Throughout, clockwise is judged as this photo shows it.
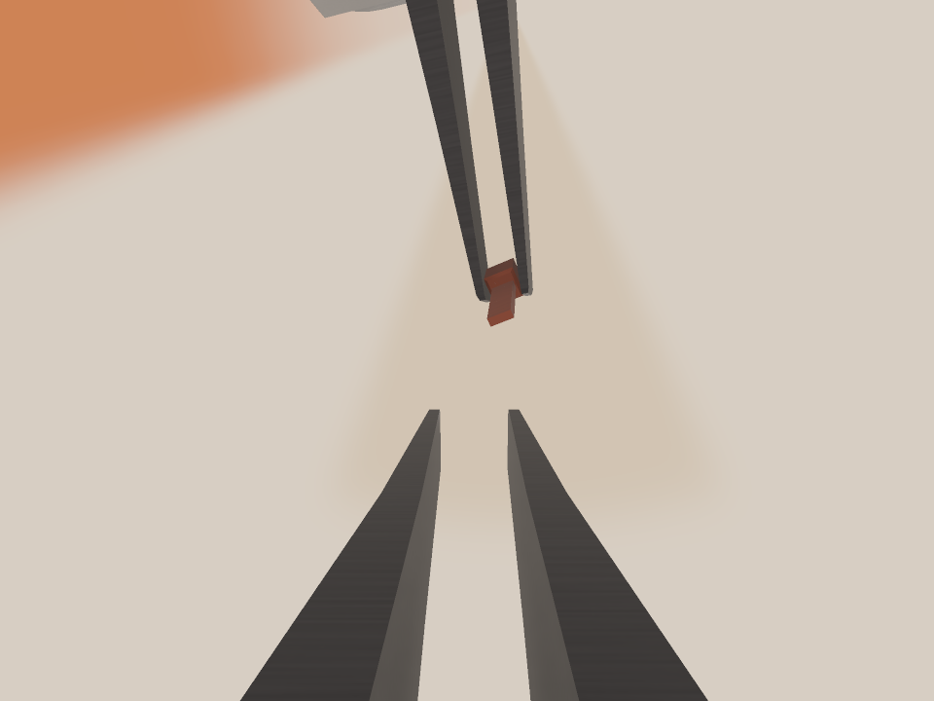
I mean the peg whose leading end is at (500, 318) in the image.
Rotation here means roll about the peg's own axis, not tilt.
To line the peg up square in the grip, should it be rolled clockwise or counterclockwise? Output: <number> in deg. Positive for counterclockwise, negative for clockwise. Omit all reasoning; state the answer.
-13
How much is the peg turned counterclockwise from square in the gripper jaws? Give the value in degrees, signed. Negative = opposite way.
13
